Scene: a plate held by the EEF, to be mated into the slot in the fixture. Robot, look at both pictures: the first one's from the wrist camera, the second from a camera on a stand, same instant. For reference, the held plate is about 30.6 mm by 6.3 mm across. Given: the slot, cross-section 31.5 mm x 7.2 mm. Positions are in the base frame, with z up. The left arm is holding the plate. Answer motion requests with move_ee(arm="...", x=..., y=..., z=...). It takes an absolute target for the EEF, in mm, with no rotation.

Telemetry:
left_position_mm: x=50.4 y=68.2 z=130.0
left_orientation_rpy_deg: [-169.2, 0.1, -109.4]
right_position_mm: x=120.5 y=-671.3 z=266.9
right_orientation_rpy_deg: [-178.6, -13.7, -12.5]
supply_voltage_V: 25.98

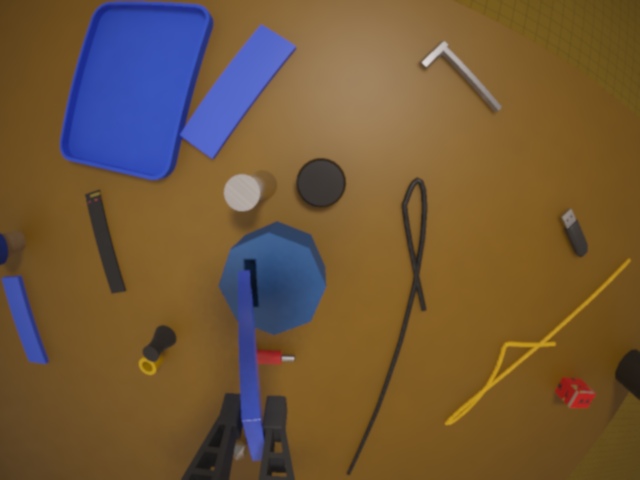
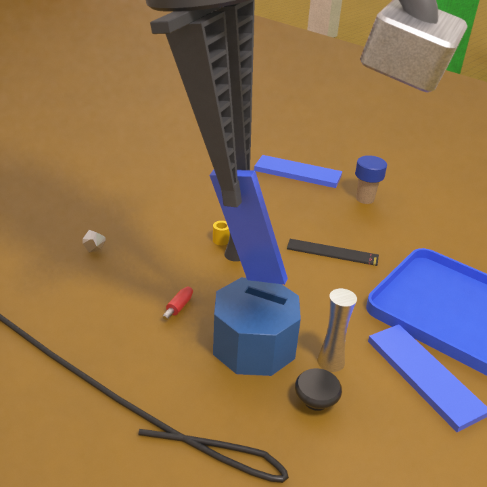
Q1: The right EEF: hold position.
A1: move_ee(arm="right", x=120.5, y=-671.3, z=266.9)
